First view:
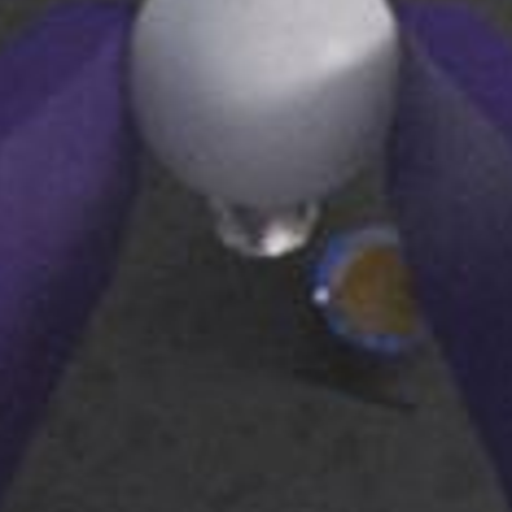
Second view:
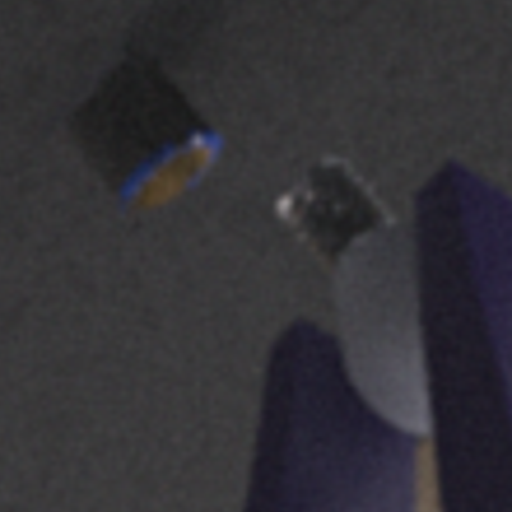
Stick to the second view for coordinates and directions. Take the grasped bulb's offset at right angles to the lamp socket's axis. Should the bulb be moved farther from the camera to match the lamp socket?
Yes
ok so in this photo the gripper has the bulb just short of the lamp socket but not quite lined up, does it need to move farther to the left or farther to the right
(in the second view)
farther to the left
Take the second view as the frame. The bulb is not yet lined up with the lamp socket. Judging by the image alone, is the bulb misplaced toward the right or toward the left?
Toward the right
